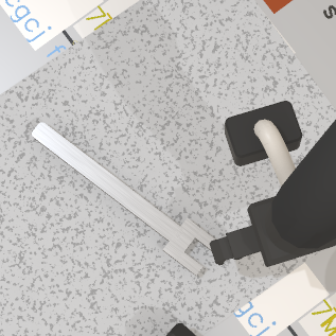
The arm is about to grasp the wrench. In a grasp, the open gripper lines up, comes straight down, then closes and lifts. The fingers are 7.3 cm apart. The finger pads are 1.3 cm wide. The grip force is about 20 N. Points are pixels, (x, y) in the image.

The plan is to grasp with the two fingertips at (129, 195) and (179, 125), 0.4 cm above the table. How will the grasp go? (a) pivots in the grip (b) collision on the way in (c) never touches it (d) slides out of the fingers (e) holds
b
